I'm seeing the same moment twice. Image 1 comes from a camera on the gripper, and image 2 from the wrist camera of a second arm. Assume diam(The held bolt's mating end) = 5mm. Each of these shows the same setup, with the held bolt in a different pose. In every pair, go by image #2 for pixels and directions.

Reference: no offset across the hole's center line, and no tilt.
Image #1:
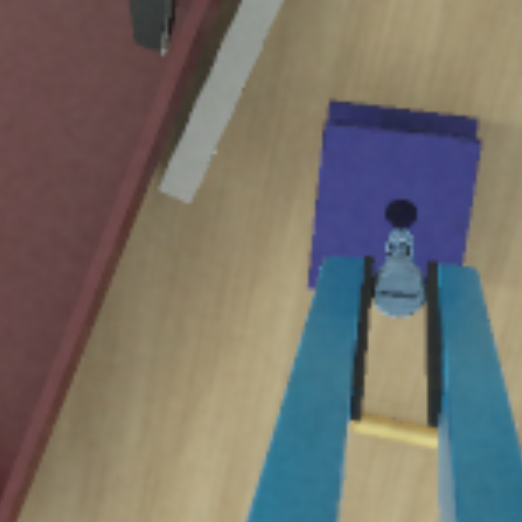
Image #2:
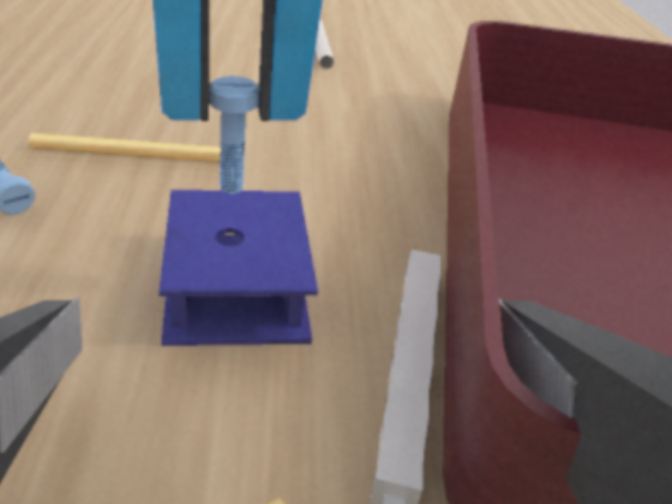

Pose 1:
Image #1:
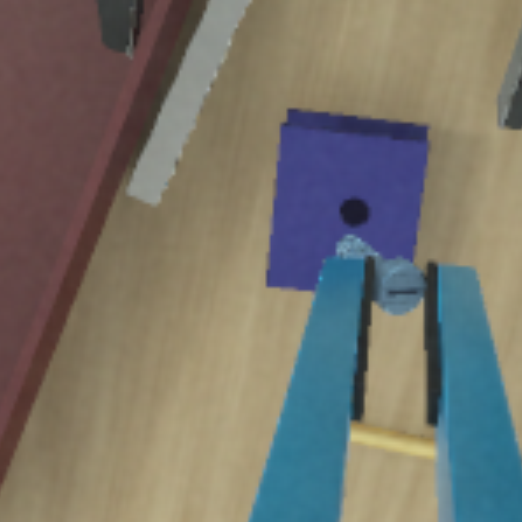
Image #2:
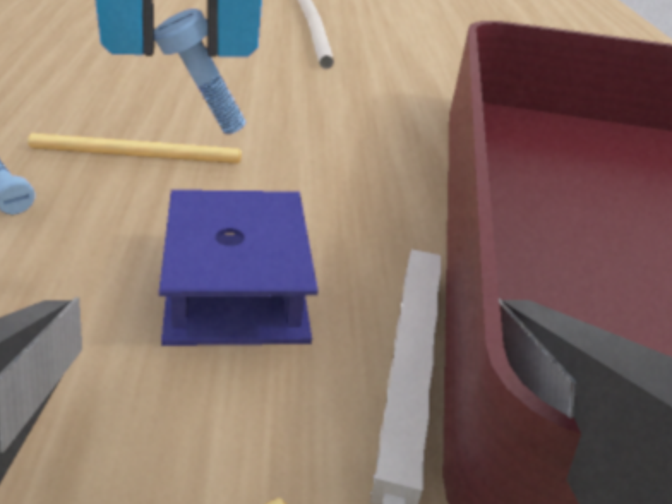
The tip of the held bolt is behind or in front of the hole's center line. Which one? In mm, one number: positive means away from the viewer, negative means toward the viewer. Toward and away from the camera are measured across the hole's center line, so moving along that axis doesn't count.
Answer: -2.4
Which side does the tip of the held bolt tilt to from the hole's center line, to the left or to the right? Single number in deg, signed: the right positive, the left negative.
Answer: 28
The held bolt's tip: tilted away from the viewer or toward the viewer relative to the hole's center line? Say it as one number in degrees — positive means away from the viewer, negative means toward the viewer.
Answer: 2
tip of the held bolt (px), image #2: (234, 127)
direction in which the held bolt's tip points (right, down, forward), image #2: [0.39, 0.74, 0.55]
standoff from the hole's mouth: 27.7 mm
